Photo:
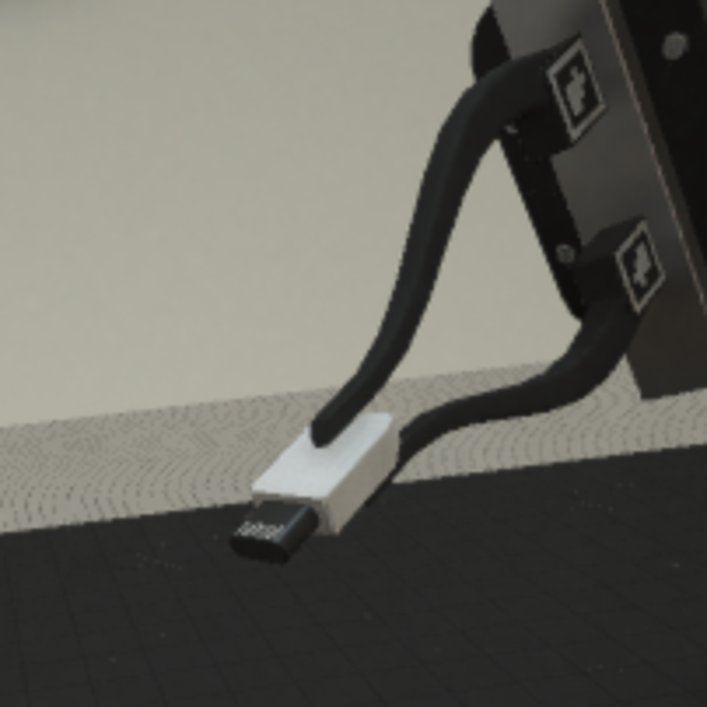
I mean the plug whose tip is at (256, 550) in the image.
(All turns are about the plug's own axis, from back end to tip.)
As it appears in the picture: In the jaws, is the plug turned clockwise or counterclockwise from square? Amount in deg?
Clockwise, 15°

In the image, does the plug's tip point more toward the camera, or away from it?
Toward
